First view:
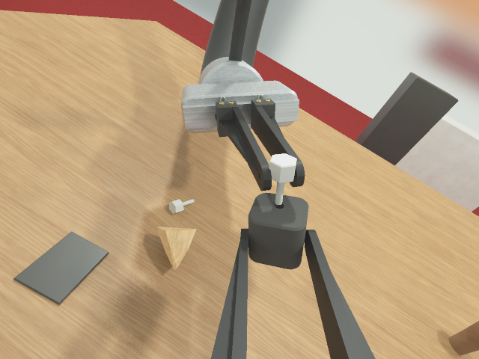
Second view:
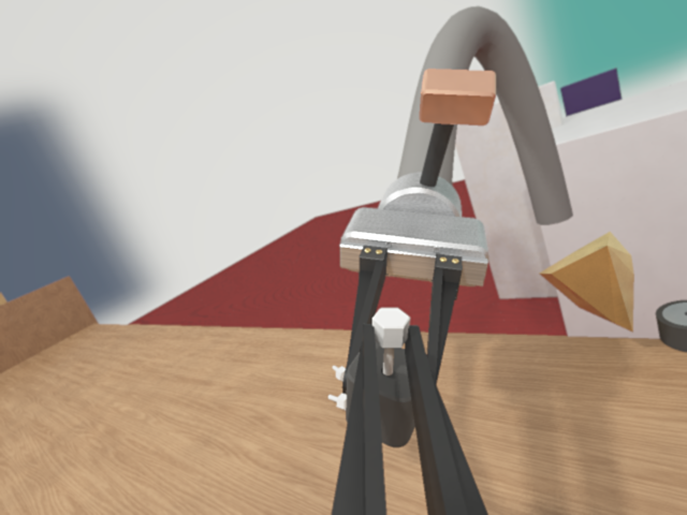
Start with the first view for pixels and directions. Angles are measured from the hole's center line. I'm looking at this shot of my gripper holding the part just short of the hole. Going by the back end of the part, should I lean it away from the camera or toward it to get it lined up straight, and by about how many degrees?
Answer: Away from the camera, 2°
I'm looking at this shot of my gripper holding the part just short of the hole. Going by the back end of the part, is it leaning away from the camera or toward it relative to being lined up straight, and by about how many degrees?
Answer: Toward the camera, 2°
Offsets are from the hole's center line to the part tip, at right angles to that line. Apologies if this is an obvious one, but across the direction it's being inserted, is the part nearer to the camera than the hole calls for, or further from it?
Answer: further
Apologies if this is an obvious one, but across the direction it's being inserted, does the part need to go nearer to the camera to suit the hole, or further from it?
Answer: nearer
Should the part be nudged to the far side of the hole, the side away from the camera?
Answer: No
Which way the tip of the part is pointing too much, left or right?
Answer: It points too much to the left.
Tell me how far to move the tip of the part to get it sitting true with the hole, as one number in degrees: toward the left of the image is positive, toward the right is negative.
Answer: -2°
